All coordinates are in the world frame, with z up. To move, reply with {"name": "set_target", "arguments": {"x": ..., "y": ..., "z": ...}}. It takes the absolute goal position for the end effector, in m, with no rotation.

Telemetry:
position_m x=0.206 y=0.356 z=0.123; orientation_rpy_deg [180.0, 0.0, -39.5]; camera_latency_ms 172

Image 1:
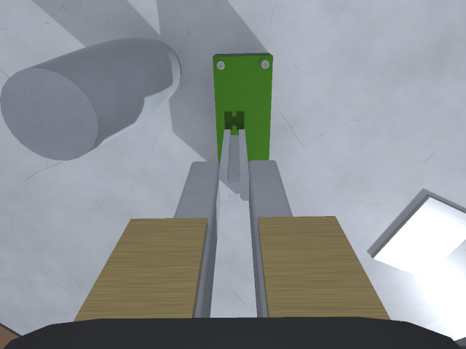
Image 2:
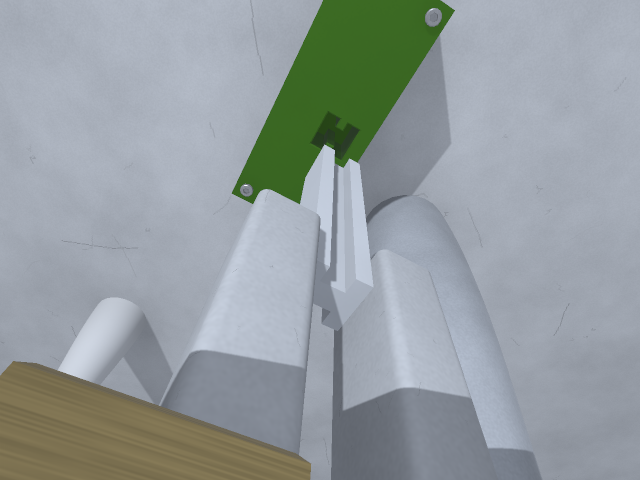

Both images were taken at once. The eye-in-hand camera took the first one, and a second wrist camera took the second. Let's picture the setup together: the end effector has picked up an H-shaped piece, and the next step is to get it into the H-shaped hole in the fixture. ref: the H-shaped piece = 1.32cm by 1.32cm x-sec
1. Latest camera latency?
172 ms
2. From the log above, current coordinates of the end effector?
x=0.206 y=0.356 z=0.123
